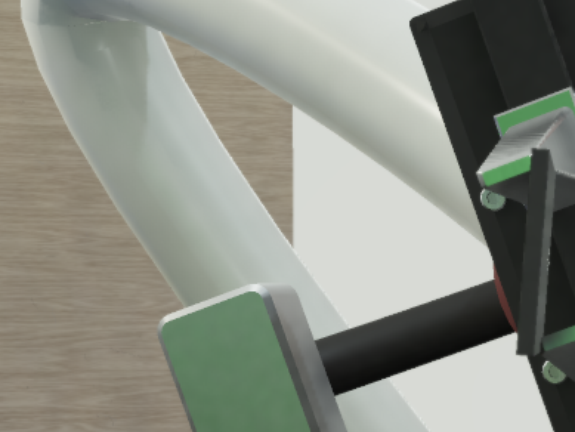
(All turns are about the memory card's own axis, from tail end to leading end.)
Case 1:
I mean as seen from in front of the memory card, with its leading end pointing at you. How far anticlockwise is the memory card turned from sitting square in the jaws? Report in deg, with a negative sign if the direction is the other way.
-24
